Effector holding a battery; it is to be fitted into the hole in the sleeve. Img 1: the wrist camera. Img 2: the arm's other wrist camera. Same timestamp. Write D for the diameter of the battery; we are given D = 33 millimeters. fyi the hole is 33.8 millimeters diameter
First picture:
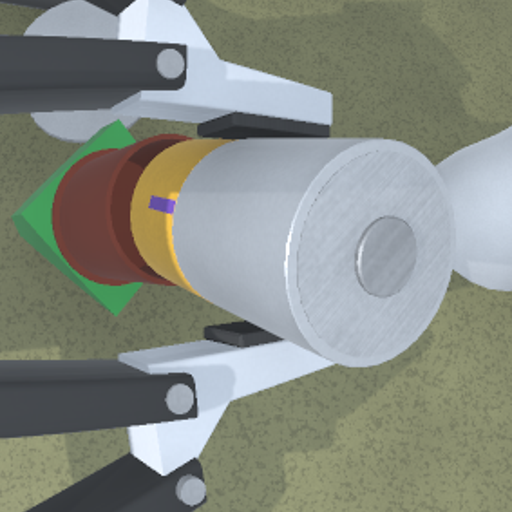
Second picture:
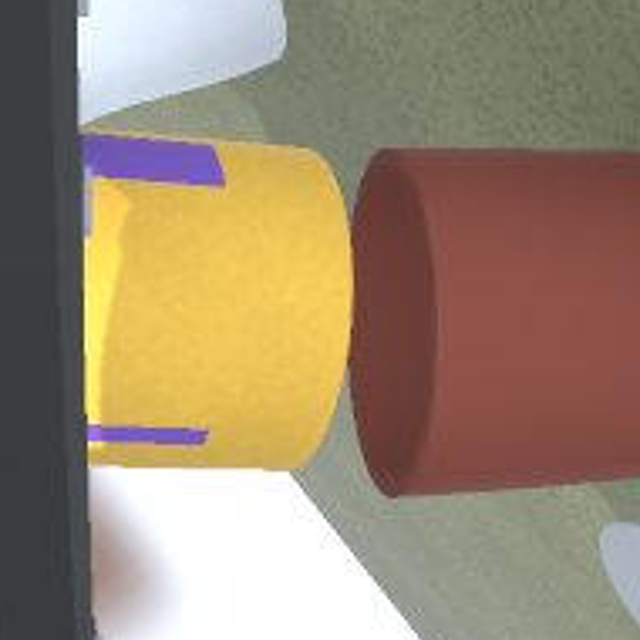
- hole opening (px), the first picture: (175, 209)
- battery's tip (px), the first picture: (197, 212)
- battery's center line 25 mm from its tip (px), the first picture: (253, 225)
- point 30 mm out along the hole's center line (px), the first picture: (245, 201)
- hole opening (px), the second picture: (384, 322)
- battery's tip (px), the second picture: (294, 309)
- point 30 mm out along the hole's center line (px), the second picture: (94, 327)
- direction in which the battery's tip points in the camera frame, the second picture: [0.98, 0.07, 0.17]
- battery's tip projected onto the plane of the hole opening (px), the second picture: (384, 307)
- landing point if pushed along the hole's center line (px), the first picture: (178, 214)
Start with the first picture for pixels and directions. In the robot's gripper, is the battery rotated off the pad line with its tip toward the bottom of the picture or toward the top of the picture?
up
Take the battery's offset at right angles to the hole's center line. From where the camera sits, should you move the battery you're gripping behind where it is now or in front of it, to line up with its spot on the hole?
In front
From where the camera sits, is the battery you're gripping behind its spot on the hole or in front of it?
Behind
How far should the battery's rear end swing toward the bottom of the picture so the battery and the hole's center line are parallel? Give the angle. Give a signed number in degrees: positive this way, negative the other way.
-8
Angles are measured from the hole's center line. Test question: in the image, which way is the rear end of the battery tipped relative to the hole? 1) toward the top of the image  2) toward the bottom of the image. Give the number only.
2
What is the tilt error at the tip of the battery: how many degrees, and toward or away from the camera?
6° away from the camera
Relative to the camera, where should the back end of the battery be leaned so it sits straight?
Away from the camera
